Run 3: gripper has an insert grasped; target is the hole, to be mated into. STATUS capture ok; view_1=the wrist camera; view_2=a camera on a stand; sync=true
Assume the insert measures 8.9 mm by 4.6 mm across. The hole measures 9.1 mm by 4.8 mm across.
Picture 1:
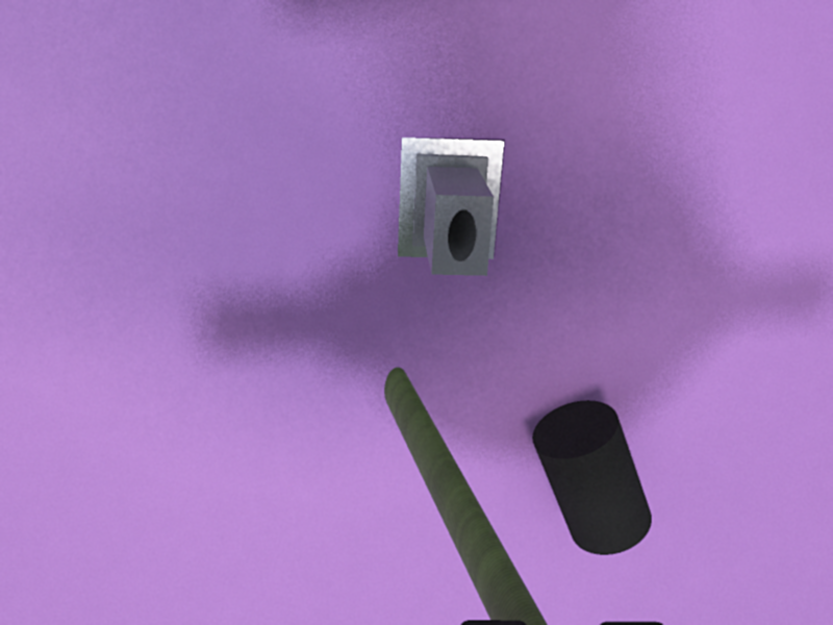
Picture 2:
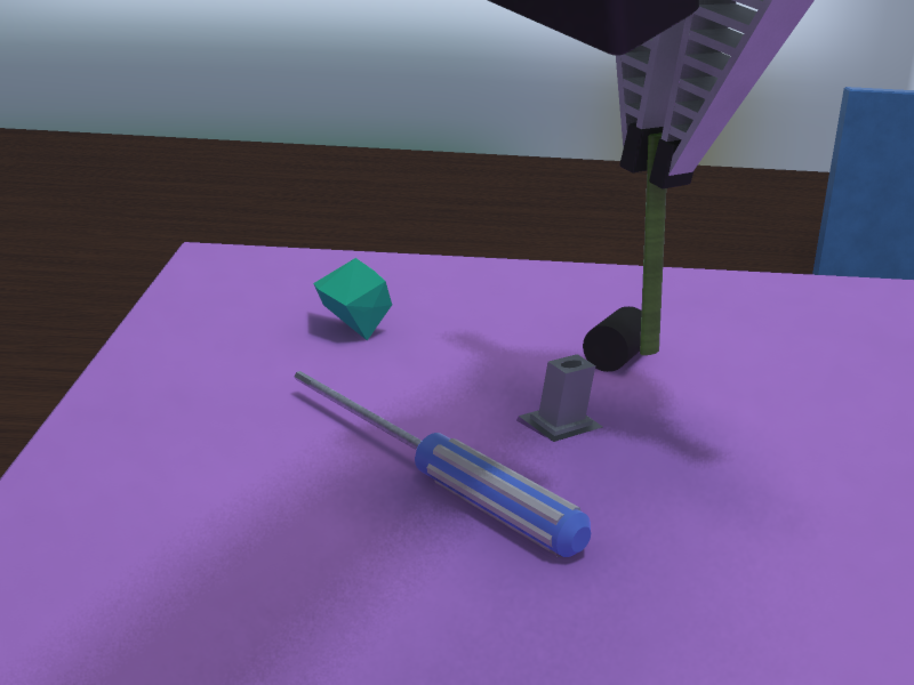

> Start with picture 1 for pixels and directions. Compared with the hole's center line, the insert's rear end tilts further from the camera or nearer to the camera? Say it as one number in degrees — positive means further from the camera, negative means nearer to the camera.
+3

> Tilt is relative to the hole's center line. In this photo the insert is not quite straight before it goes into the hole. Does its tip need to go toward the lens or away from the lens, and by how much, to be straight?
Away from the lens, 3°

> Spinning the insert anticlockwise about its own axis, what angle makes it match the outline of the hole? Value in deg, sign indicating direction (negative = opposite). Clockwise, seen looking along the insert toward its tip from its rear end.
-2

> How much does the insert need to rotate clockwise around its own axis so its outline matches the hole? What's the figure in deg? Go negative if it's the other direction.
+2

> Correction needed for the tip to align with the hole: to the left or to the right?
Right

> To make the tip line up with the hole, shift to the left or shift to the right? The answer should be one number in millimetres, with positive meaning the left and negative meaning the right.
-15.8

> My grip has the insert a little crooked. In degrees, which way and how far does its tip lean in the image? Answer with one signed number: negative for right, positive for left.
12°

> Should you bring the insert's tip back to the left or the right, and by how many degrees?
The right, 12°

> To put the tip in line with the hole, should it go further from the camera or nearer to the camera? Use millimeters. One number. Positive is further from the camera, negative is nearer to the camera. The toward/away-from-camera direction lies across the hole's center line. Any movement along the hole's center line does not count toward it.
-24.6
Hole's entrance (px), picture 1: (462, 236)
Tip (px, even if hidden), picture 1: (396, 388)
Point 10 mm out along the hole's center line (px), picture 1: (469, 255)
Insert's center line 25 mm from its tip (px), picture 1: (437, 467)
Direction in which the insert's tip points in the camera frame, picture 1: [-0.27, -0.39, 0.88]
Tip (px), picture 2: (649, 353)
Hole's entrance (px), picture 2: (571, 363)
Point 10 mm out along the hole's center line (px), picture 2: (576, 338)
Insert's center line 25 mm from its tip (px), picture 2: (652, 284)
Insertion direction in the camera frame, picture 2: [-0.12, 0.89, 0.44]
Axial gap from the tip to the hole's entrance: 3.6 mm
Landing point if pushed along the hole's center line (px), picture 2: (647, 361)
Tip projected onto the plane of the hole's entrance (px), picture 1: (395, 378)

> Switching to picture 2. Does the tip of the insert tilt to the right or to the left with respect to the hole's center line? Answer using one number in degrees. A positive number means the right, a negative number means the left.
+9

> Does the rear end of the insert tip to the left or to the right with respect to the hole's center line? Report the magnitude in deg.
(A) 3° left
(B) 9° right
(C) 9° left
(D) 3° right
C
